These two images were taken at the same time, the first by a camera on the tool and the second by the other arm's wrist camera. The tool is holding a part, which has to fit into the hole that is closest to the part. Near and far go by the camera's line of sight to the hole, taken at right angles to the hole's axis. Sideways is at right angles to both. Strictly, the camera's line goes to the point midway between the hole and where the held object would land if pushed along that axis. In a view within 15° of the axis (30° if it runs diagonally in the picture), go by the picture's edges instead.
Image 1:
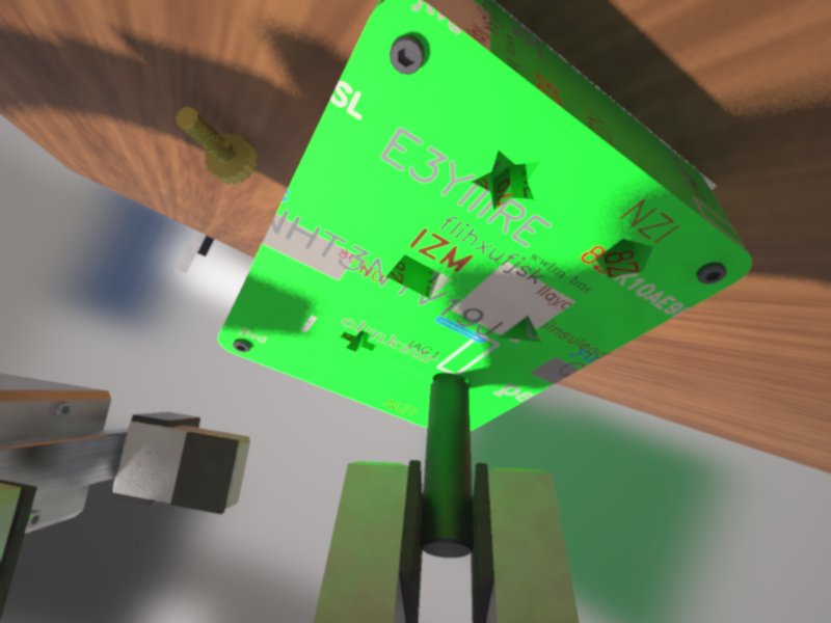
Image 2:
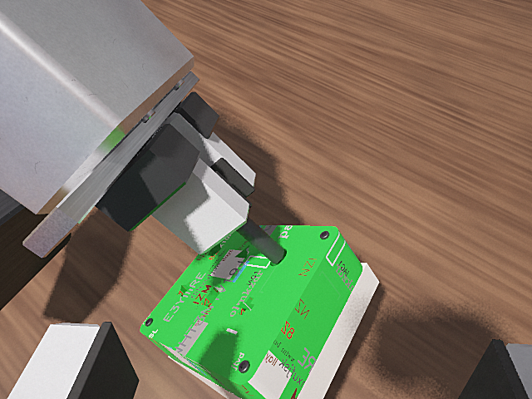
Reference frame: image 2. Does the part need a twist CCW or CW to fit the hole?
It needs a 34.9° twist CW.
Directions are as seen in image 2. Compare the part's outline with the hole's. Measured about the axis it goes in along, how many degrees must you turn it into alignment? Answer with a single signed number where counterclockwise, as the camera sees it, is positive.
-34.9 degrees
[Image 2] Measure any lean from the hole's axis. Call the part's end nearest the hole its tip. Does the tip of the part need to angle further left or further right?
Further left
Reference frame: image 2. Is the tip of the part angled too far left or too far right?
Too far right
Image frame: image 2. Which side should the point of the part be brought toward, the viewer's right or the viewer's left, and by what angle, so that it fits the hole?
The viewer's left, 8.3°
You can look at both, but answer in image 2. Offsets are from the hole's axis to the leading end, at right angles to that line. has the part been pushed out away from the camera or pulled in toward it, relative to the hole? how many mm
pulled in toward the camera, 0.6 mm
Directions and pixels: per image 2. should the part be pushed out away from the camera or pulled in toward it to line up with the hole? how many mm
pushed out away from the camera, 0.6 mm
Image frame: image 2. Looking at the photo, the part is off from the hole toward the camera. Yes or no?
Yes
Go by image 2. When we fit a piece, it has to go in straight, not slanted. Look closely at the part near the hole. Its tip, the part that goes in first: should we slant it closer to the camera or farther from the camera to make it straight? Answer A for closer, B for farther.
B
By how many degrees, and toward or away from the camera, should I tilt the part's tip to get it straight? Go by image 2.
6.1 degrees, away from the camera.
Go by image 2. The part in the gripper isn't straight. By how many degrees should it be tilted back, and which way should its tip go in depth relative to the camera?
6.1°, tip away from the camera
